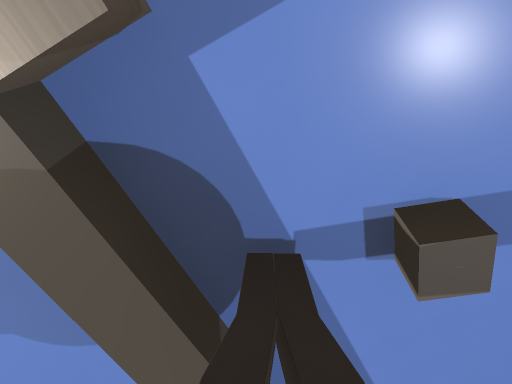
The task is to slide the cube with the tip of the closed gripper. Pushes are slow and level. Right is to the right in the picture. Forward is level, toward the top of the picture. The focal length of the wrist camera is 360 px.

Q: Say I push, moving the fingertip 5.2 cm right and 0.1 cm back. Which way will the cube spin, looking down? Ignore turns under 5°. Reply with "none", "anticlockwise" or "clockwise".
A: anticlockwise
